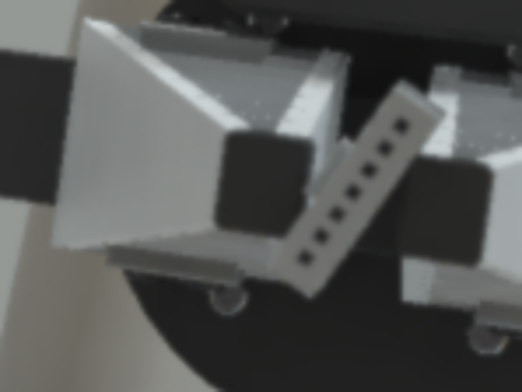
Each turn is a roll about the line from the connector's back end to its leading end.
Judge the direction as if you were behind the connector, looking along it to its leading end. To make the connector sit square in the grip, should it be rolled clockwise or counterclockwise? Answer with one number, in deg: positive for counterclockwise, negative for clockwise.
-27.1
